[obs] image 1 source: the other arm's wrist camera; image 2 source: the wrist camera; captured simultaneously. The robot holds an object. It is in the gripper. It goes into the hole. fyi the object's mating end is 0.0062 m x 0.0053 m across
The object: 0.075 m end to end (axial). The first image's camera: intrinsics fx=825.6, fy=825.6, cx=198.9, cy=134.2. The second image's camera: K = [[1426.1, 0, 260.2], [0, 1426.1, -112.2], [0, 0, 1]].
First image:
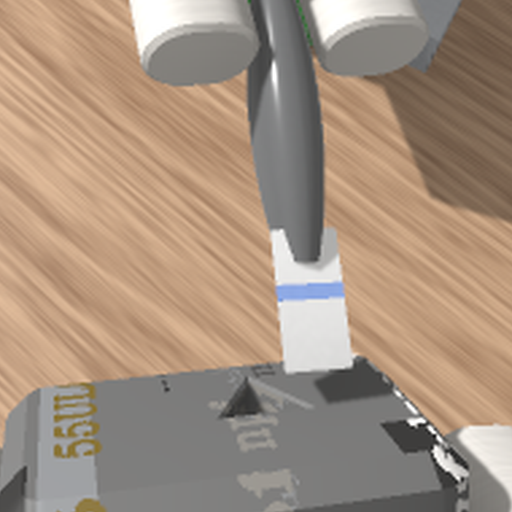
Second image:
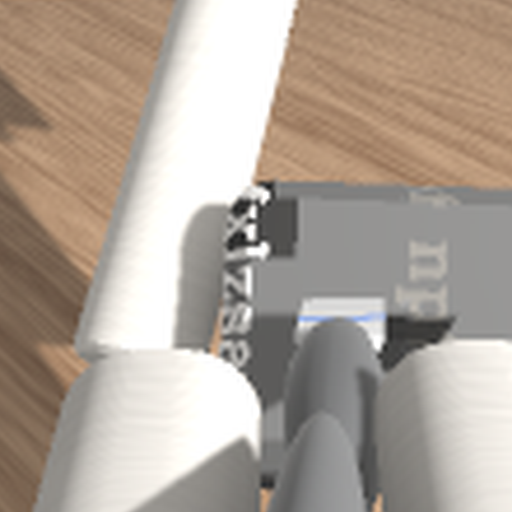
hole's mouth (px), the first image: [260, 399]
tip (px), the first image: [312, 371]
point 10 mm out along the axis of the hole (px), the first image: [257, 290]
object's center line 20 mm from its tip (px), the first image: [287, 149]
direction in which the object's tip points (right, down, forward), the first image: [0.08, 0.96, -0.29]
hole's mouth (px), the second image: [402, 345]
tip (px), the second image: [345, 320]
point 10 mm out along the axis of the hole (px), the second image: [409, 318]
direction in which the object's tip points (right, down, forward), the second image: [0.09, 0.06, 0.99]
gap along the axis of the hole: 2.7 mm
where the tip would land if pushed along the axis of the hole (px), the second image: [345, 328]
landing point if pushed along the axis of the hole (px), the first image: [312, 400]
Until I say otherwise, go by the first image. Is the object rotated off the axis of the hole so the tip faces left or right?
right
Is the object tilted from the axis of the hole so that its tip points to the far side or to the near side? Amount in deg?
24.6° to the near side
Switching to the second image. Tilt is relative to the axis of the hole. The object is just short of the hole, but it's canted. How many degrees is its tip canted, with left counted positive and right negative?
-2.8°
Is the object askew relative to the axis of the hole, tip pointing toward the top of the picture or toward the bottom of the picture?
up
